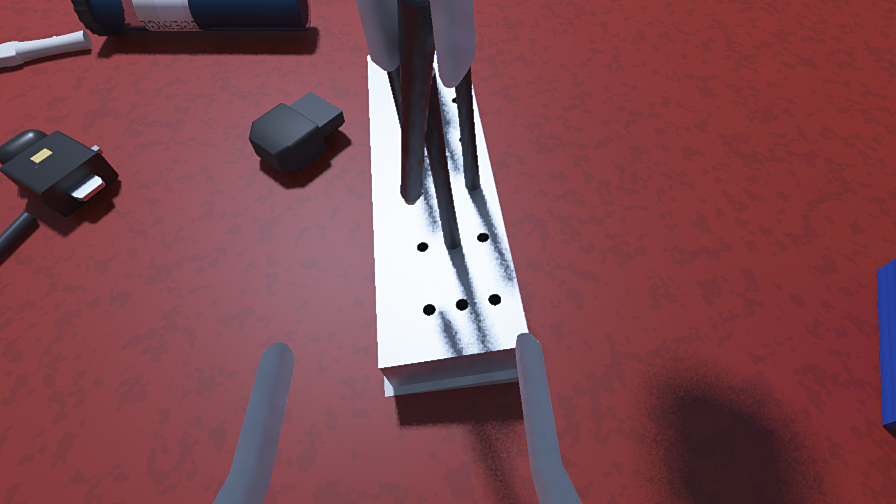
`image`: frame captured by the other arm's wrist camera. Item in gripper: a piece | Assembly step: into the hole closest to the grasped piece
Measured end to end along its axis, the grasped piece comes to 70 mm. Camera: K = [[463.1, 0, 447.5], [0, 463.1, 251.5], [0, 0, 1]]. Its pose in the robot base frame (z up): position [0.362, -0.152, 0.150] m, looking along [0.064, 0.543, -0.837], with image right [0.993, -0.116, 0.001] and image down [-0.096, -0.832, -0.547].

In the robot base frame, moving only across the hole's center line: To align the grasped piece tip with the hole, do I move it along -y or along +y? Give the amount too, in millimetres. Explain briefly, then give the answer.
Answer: Move right ≈ -0.4 mm, along [0.98, 0.14, 0.11]
Move farther from the camera ≈ 4.8 mm, along [-0.14, 0.99, -0.02]
y: -0.4 × 0.14 + 4.8 × 0.99 = 4.7 mm
=> +y, 4.7 mm
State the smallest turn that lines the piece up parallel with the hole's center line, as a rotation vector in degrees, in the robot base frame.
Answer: [-19, -9, -2]
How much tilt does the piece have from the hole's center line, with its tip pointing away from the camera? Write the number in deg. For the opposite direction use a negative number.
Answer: 20
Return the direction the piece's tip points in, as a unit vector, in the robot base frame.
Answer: [-0.06, 0.32, -0.95]
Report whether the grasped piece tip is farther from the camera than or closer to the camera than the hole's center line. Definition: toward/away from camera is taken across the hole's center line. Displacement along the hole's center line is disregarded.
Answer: Closer
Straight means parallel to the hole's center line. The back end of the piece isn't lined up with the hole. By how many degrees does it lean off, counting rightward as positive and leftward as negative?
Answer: +6°
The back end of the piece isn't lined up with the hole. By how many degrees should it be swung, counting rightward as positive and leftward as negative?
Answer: -6°
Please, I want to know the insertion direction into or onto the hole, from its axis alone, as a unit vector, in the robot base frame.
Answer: [0.11, 0.00, -0.99]
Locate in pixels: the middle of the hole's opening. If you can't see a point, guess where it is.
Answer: (422, 247)
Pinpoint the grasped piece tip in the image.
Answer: (410, 199)
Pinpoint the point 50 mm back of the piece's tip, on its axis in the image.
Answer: (415, 86)
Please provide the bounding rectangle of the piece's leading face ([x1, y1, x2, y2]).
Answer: [404, 193, 417, 205]
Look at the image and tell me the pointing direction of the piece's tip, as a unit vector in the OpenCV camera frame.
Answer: [-0.09, 0.26, 0.96]
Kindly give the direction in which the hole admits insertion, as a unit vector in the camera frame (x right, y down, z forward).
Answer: [0.11, 0.53, 0.84]
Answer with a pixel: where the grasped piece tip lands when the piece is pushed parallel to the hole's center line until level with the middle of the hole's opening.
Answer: (427, 258)
